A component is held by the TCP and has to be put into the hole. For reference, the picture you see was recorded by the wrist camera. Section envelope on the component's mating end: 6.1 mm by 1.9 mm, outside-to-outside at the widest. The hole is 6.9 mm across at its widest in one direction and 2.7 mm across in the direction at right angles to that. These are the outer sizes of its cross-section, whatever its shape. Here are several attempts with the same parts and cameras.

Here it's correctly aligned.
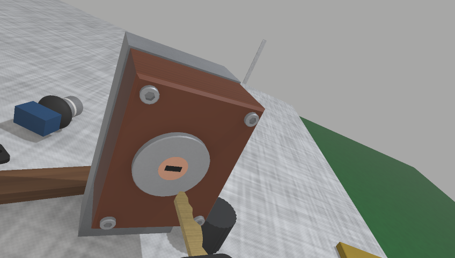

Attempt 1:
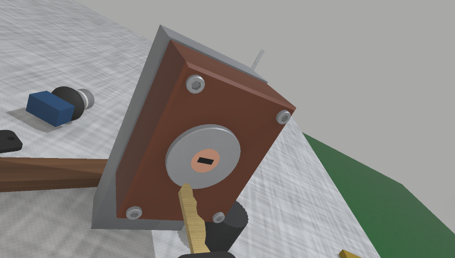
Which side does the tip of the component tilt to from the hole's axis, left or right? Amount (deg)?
Right, 4°
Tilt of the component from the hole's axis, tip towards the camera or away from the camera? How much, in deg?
Towards, 5°
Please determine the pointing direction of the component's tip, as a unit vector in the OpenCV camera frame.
[-0.31, -0.61, 0.73]

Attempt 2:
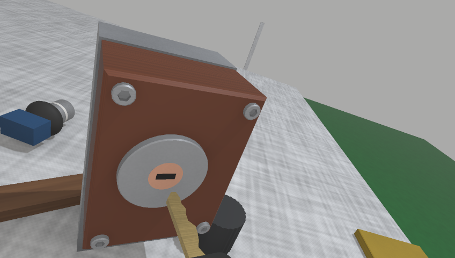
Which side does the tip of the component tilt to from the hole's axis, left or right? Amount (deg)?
Left, 3°
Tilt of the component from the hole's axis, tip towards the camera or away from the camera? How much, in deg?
Towards, 1°
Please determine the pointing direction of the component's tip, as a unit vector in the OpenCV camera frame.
[-0.44, -0.54, 0.72]

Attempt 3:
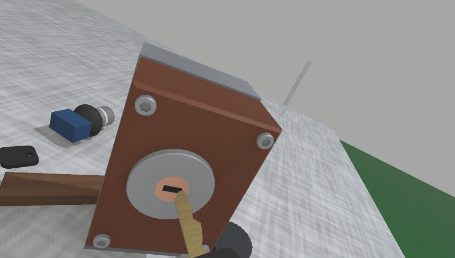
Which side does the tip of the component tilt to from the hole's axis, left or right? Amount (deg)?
Left, 10°
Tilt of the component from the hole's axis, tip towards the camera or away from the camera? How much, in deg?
Towards, 4°
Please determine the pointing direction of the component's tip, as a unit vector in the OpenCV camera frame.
[-0.36, -0.53, 0.77]

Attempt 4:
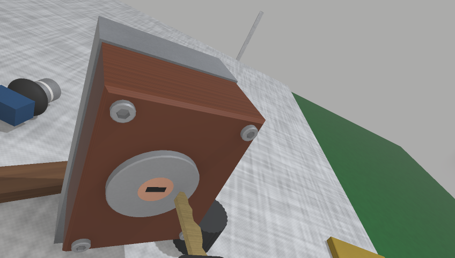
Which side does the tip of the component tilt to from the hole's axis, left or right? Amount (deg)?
0°
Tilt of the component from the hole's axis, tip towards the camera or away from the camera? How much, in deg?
Away, 6°
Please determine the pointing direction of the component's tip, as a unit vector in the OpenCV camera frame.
[-0.36, -0.53, 0.77]

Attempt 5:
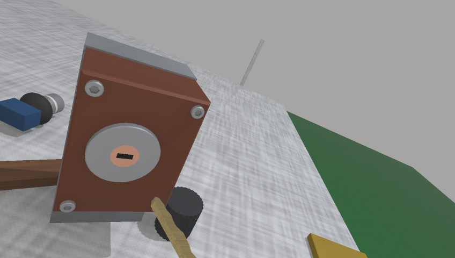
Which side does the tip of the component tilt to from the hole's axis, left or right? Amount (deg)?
Left, 15°
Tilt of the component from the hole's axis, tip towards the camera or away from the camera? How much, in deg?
Towards, 3°
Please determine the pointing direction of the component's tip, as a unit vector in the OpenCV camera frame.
[-0.58, -0.52, 0.62]

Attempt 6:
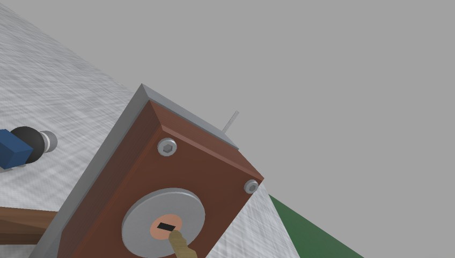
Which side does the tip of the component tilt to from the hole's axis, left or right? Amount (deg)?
Left, 5°
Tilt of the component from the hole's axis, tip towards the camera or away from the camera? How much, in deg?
Away, 16°
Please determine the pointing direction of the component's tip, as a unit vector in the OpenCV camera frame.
[-0.44, -0.10, 0.89]

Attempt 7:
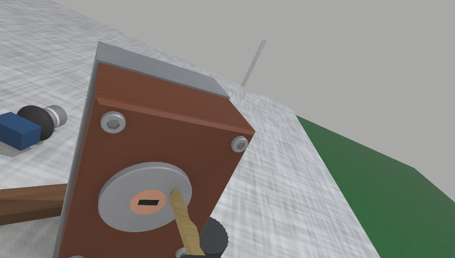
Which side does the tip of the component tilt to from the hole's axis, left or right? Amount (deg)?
Left, 3°
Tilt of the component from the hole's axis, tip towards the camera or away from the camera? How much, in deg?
Towards, 4°
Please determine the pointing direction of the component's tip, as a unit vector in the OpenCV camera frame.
[-0.42, -0.57, 0.71]
